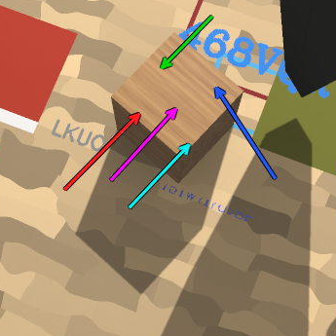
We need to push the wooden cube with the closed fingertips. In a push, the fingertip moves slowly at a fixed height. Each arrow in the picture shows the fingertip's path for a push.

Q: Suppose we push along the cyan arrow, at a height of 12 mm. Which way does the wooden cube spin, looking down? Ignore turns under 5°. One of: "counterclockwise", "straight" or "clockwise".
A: counterclockwise
